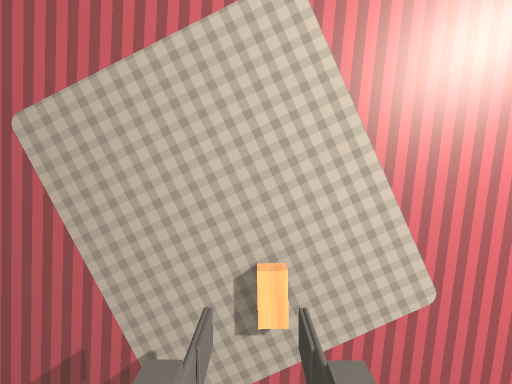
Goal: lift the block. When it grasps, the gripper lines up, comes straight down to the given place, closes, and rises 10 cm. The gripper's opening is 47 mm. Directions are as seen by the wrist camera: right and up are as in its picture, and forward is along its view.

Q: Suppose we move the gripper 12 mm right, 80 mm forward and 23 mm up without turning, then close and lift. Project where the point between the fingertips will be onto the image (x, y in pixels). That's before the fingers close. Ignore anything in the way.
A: (270, 253)

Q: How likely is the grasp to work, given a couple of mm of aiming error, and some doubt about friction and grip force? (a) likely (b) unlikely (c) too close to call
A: c

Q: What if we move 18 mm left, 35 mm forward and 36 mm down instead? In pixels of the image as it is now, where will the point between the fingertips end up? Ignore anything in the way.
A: (228, 354)

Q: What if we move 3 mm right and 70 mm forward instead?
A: (260, 284)
